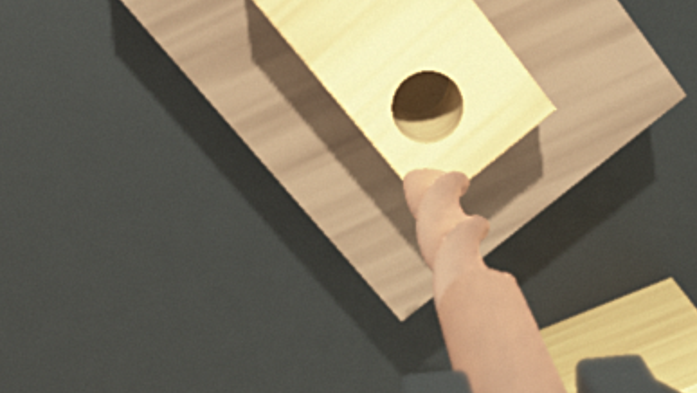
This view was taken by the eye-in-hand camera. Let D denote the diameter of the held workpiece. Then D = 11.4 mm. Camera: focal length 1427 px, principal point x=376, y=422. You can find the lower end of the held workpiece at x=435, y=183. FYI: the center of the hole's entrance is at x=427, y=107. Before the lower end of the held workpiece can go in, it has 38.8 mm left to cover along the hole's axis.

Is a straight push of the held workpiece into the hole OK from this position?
No. Shift the held workpiece 1.9 mm right and 5.7 mm up in the image. Then push it straight in.
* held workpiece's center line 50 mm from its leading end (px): x=466, y=268
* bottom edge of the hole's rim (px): x=426, y=143
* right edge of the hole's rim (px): x=463, y=106
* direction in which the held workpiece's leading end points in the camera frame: [-0.05, -0.40, 0.92]
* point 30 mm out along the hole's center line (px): x=441, y=140
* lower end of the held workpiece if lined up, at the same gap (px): x=446, y=151
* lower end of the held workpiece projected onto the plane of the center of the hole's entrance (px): x=417, y=136
